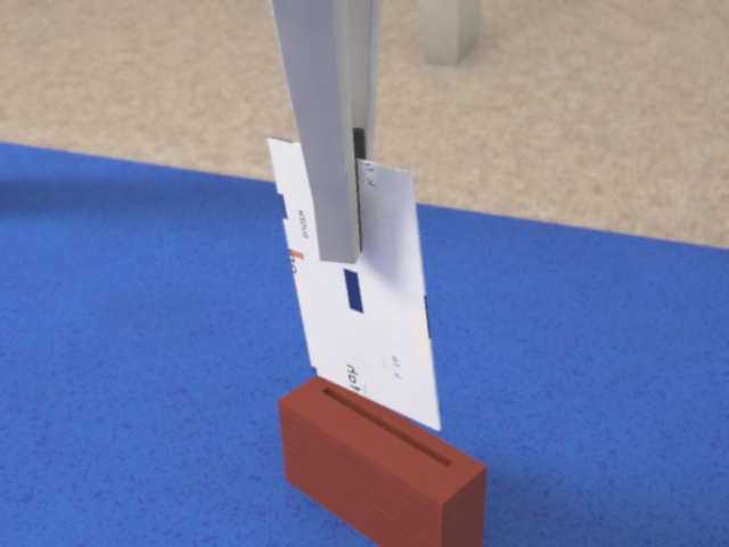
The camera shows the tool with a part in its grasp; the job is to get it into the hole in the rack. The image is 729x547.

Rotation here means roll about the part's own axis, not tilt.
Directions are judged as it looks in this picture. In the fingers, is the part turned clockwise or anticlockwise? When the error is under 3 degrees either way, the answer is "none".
Clockwise
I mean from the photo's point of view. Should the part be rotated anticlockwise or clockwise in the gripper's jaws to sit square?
Anticlockwise
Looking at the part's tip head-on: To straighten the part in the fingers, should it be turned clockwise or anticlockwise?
Clockwise
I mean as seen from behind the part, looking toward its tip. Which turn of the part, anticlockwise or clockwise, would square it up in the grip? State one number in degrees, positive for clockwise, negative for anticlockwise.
-27
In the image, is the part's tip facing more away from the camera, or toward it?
Away
